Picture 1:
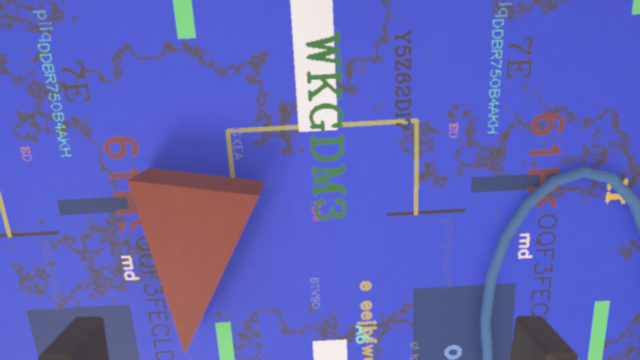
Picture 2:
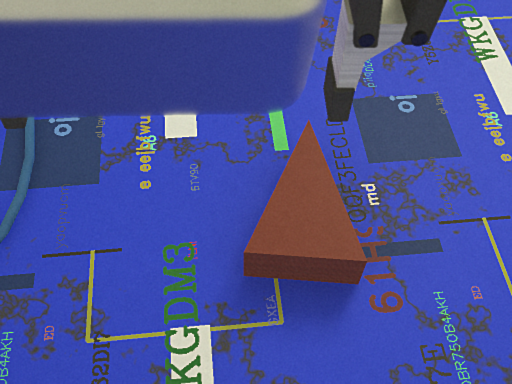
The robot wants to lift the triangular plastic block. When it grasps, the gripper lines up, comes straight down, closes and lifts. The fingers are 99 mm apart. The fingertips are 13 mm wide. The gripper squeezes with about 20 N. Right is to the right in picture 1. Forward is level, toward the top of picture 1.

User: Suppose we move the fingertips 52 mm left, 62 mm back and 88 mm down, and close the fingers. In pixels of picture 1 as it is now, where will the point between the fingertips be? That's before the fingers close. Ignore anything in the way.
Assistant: (204, 341)

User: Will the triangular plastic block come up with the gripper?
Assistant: Yes

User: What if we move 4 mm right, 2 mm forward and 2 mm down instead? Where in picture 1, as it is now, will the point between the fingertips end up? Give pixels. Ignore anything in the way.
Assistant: (328, 332)

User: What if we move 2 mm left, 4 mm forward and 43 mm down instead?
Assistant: (304, 255)

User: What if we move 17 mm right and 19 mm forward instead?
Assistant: (383, 272)
